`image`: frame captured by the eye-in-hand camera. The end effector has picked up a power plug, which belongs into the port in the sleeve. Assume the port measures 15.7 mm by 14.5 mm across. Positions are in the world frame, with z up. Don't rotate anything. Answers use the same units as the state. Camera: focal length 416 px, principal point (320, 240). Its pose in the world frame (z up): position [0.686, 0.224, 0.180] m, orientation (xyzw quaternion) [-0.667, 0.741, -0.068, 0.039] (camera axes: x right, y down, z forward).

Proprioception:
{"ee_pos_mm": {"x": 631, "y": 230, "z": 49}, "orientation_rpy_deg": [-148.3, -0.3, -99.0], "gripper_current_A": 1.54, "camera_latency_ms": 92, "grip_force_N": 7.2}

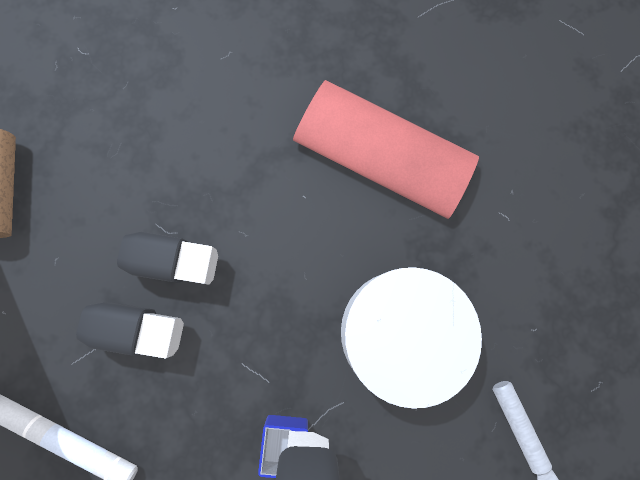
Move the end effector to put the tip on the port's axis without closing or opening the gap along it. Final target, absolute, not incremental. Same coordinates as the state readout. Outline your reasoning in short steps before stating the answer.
Now at {"x": 631, "y": 230, "z": 49}
Move by {"x": -3, "y": 9, "z": 0}
x: 631 - 3 = 628
y: 230 + 9 = 239
z: 49 + 0 = 49
=> {"x": 628, "y": 239, "z": 49}
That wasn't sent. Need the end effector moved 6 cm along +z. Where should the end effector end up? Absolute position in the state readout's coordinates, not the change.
{"x": 631, "y": 230, "z": 109}
